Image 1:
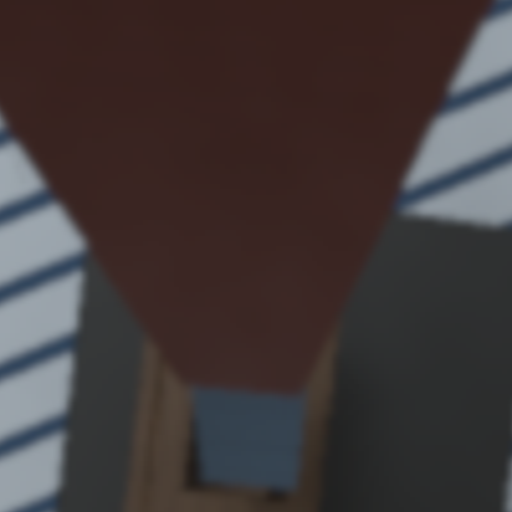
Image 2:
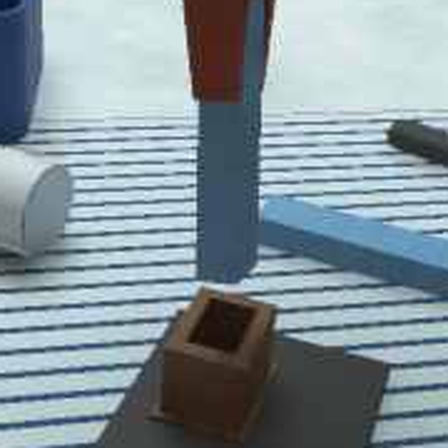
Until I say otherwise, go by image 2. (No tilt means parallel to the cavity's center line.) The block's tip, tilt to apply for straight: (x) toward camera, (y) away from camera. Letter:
y
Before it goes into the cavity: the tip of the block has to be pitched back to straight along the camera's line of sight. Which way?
Away from the lens
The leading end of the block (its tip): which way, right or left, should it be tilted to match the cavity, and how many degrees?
Left, 4°
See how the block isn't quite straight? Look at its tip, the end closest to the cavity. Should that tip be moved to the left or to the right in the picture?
Left
